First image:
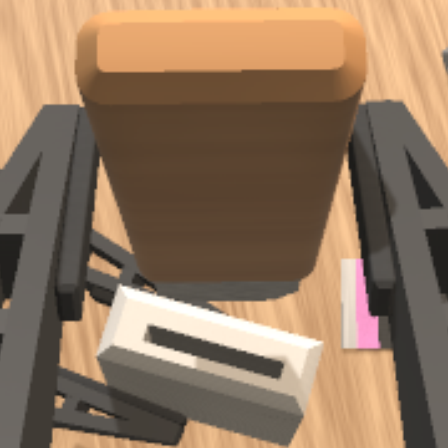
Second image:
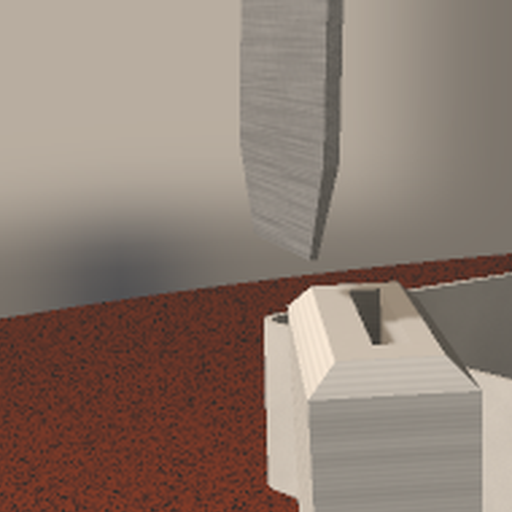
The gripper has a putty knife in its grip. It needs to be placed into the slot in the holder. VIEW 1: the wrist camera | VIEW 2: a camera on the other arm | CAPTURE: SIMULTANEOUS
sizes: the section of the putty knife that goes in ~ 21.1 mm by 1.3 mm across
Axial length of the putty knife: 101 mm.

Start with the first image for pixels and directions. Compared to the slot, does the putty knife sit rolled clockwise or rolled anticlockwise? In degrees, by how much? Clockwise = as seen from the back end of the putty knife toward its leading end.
anticlockwise, 17°
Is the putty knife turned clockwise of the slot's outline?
No.
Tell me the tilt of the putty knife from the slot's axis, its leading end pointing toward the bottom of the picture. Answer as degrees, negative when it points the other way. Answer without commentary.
-3
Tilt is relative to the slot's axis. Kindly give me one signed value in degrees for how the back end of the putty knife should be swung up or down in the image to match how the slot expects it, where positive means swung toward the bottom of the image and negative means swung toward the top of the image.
-3°
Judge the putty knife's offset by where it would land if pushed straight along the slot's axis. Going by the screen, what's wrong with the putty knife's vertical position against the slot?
It's high
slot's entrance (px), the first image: (213, 351)
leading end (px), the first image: (228, 299)
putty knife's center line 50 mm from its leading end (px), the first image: (225, 215)
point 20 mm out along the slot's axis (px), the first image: (214, 323)
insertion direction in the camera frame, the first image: [-0.03, 0.34, 0.94]
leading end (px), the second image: (284, 246)
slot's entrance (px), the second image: (376, 314)
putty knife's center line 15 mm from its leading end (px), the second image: (286, 66)
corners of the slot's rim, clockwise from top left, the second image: (347, 290), (380, 288), (411, 342), (372, 345)
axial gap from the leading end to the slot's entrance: 6.2 mm
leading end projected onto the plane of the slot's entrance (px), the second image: (287, 319)
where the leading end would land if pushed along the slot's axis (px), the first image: (227, 308)
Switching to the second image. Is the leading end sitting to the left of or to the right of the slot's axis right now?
left
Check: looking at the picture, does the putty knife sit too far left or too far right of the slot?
Too far left
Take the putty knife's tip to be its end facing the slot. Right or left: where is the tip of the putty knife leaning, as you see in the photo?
left
